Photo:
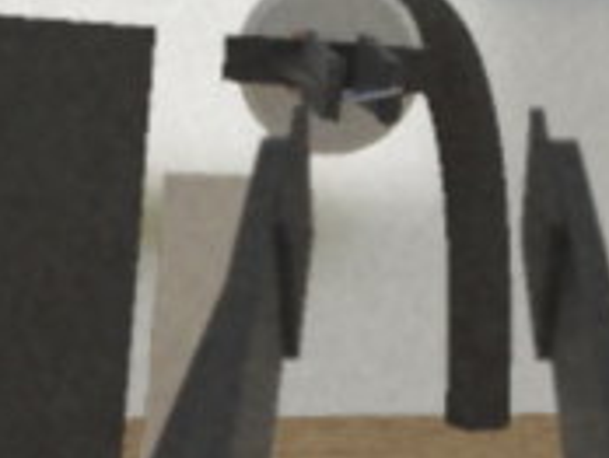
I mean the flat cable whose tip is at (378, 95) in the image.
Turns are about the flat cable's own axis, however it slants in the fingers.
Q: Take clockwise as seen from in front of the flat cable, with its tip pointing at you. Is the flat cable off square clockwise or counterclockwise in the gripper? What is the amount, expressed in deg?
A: counterclockwise, 15 degrees

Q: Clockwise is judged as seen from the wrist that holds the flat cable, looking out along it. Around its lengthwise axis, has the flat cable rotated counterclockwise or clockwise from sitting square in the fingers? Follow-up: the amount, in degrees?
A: clockwise, 15 degrees

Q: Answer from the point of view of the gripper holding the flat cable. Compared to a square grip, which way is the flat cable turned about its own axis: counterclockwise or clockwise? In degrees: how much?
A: clockwise, 15 degrees

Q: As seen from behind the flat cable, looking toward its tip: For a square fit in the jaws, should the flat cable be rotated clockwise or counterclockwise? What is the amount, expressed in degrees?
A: counterclockwise, 15 degrees
